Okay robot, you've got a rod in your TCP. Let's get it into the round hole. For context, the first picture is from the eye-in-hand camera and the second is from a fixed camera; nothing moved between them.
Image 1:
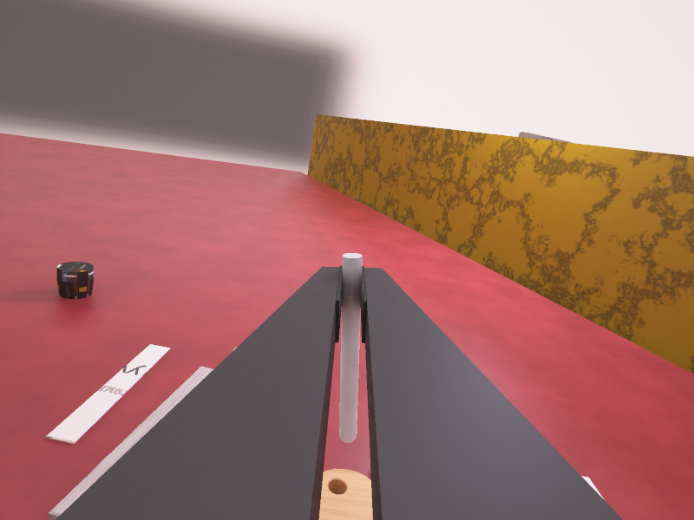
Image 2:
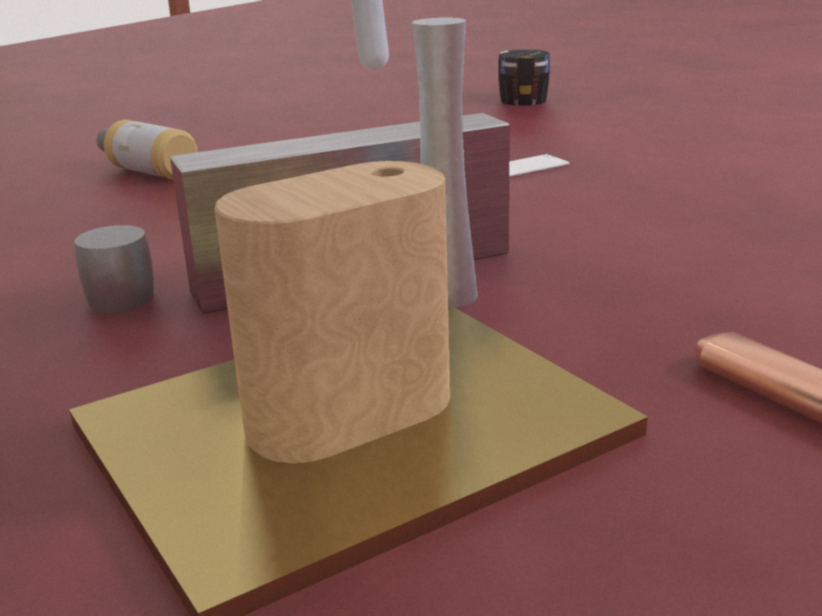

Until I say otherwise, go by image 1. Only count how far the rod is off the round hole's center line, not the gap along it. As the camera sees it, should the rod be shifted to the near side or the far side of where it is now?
the far side

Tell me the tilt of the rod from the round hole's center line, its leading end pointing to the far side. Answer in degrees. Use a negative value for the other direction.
+1.3

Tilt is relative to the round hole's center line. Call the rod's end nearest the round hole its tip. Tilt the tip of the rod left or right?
Left

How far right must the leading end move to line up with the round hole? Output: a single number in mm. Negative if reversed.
-0.3
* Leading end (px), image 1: x=347, y=440
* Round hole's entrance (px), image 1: x=337, y=486
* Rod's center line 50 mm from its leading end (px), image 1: x=350, y=312
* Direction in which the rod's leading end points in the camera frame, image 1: [-0.02, 0.96, 0.29]
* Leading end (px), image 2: x=375, y=69
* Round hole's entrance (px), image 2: x=387, y=171
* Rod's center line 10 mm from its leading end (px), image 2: x=369, y=19
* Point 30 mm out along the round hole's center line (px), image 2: x=380, y=28
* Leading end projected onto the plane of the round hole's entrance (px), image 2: x=381, y=172
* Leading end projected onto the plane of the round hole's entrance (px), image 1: x=337, y=489

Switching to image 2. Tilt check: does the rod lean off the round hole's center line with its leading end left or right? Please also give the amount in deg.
Right, 4.6°

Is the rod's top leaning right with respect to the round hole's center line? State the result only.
No

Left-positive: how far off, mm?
1.3 mm

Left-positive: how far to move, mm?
-1.3 mm
